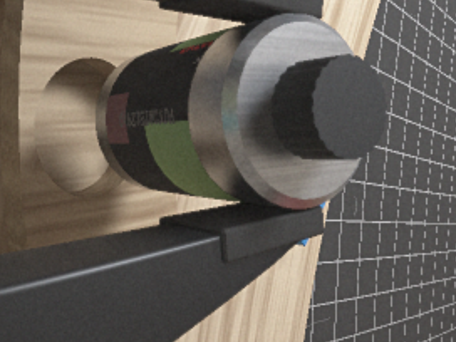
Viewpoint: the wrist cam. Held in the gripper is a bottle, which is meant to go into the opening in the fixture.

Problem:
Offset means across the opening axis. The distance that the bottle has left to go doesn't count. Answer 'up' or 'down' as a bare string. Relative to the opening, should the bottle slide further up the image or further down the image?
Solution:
down

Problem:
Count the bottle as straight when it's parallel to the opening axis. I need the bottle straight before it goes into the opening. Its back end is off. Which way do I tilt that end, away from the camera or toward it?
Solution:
Away from the camera.

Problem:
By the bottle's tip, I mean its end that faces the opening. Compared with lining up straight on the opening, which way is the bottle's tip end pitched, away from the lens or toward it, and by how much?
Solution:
Away from the lens, 13°

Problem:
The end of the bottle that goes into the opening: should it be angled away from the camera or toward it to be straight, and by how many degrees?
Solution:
Toward the camera, 13°

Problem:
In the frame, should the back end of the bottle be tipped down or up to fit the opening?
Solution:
down

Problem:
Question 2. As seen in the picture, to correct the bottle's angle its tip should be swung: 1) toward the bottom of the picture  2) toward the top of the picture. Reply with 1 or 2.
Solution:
2

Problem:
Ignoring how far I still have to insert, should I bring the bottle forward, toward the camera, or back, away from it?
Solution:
I should bring it forward.

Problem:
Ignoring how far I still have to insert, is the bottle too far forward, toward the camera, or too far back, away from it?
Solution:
It's too far back.
